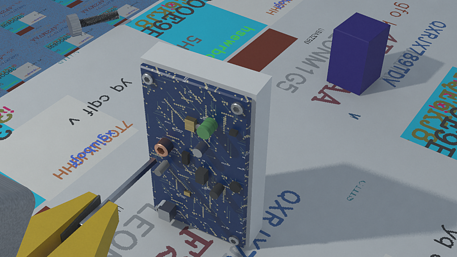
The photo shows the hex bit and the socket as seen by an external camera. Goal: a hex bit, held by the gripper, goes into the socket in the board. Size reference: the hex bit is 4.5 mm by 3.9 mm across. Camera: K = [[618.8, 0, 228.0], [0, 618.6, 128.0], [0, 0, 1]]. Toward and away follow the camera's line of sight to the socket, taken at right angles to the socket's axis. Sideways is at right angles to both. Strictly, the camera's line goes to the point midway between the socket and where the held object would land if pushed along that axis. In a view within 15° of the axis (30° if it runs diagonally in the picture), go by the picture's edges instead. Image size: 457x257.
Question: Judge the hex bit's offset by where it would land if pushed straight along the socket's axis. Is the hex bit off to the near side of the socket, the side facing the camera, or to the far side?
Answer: far
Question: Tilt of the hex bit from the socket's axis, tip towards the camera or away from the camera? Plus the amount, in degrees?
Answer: Away, 11°
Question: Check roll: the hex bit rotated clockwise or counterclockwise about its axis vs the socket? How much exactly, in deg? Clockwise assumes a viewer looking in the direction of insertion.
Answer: Can't tell exactly from this view: somewhere between 33° clockwise and 14° counterclockwise. I'd look again from closer, or from another side.
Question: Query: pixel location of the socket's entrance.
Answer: (160, 150)
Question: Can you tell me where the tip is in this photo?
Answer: (153, 160)
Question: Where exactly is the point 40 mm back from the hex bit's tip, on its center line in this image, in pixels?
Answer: (112, 198)
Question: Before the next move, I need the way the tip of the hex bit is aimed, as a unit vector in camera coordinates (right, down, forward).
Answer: [0.41, -0.42, 0.81]
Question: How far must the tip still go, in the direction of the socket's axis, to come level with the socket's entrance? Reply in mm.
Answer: 4.1 mm
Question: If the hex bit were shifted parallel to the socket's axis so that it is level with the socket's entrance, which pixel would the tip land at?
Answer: (158, 156)
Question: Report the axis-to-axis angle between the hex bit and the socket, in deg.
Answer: 12°
